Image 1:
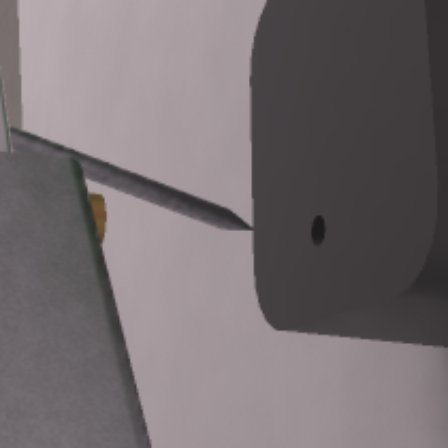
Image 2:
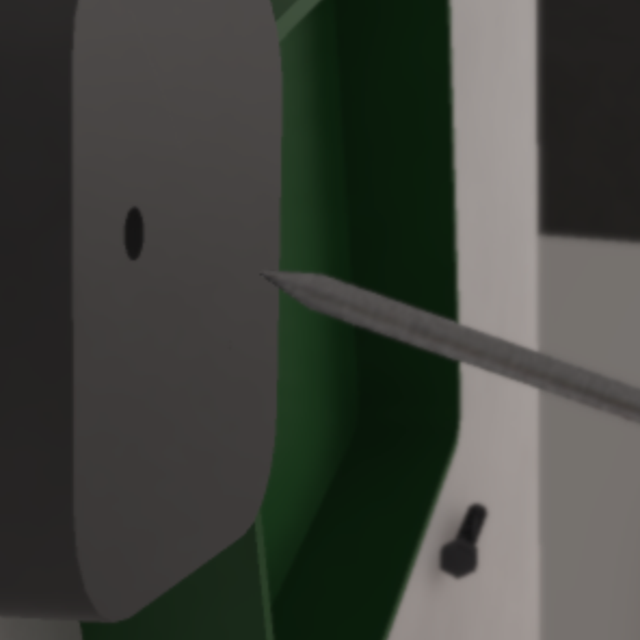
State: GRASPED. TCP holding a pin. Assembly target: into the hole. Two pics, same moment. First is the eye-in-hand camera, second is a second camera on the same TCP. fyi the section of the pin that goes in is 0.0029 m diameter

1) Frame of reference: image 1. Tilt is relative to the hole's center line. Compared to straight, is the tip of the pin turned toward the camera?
No
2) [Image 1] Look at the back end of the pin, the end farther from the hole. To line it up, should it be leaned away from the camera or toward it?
Away
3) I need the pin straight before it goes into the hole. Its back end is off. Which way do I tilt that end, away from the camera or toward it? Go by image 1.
Away from the camera.
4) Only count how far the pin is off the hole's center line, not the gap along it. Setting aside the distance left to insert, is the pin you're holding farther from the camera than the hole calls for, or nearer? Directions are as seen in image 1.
Nearer
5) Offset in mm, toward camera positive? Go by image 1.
2.4 mm
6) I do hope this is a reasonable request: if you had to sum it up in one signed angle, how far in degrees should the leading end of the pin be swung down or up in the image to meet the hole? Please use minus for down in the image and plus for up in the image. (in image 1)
+13°
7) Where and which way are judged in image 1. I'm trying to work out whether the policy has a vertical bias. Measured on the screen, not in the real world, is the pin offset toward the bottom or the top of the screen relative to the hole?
Bottom
